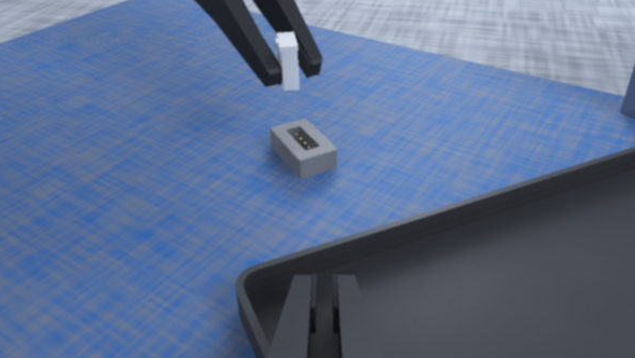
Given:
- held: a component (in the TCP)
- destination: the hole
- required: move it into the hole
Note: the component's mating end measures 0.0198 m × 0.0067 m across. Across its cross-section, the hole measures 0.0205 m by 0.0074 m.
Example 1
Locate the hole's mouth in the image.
[302, 137]
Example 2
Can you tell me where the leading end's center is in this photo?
[290, 82]
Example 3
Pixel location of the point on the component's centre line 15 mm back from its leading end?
[287, 48]
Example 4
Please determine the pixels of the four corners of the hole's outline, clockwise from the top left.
[285, 129], [300, 126], [320, 146], [305, 150]
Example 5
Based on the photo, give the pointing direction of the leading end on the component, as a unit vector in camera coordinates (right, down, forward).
[0.04, 0.88, 0.47]
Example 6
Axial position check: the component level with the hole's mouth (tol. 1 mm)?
no
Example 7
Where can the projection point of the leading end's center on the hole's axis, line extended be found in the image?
[300, 83]
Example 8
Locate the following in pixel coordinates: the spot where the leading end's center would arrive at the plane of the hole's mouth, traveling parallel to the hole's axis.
[292, 136]
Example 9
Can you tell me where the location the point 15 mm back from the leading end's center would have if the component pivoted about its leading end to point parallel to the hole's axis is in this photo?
[288, 49]
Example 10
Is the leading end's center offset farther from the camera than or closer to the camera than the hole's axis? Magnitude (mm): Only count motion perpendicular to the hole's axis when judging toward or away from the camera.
farther, 1.3 mm
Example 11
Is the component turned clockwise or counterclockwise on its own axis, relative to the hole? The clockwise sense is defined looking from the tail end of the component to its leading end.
clockwise
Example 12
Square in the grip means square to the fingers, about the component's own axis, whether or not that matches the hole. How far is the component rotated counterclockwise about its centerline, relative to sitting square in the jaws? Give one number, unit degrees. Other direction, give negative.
-21
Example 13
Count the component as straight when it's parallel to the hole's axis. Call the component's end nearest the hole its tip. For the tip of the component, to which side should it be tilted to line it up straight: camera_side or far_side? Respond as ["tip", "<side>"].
["tip", "far_side"]
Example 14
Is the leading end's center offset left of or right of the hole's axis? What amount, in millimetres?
left, 4.3 mm
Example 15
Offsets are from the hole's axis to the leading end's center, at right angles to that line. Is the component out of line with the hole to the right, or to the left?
left
